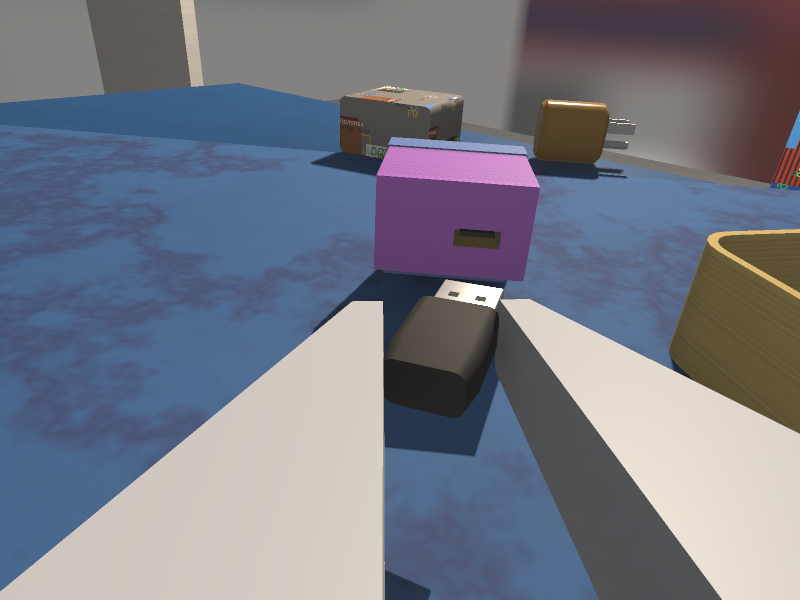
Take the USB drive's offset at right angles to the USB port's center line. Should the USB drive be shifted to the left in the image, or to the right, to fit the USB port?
It should be shifted to the right.
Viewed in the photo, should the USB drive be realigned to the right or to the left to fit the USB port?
Right
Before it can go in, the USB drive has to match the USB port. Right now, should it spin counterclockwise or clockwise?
clockwise
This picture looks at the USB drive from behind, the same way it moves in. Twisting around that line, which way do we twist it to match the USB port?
Clockwise.
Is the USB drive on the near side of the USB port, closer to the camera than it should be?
Yes
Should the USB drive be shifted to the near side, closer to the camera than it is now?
No
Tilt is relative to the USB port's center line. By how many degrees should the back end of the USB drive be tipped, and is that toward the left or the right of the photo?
15°, toward the right.
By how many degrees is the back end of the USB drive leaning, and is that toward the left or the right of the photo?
15°, toward the left.
